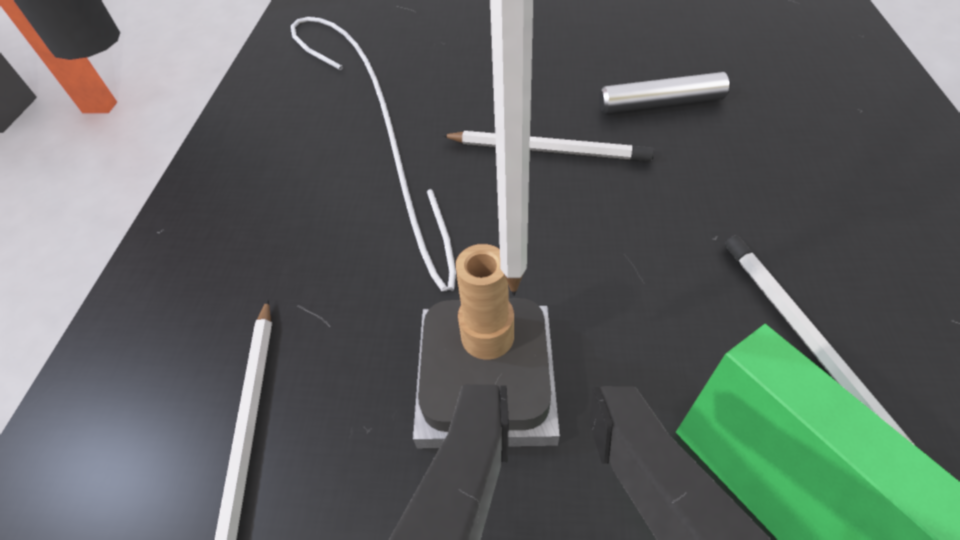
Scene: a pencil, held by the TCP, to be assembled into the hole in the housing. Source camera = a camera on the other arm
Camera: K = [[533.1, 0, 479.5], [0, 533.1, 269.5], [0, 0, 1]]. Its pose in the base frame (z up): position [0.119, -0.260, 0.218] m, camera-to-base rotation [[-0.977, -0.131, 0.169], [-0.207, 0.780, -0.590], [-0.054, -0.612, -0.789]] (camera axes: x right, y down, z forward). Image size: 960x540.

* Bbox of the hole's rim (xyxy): [466, 252, 496, 276]

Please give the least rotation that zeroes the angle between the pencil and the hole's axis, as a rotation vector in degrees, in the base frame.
[0, 0, 0]

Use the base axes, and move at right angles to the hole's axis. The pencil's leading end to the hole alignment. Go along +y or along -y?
-y

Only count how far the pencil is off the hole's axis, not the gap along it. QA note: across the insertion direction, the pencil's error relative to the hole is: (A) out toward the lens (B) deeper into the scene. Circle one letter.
A
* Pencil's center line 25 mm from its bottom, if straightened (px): (513, 246)
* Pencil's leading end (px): (513, 294)
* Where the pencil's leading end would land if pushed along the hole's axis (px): (513, 297)
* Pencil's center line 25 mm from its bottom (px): (513, 246)
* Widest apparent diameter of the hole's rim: 31 px
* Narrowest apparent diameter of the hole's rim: 24 px
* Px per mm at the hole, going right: 2.8

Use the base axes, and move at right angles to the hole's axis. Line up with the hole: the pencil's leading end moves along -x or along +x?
+x

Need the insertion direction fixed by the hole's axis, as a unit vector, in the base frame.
[0.00, 0.00, -1.00]
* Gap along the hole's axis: 1.4 mm
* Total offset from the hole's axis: 18.2 mm
